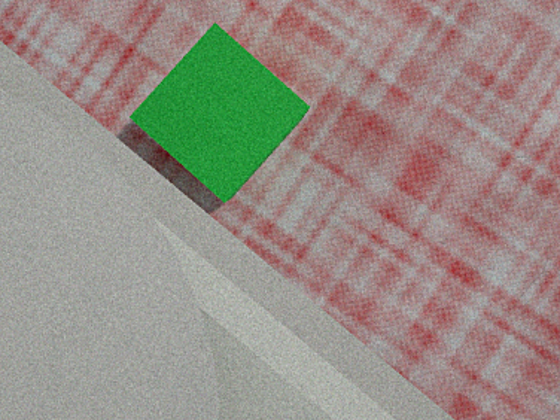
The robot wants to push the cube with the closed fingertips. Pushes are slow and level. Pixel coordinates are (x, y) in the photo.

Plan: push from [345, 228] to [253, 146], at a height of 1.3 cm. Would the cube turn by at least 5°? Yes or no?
No
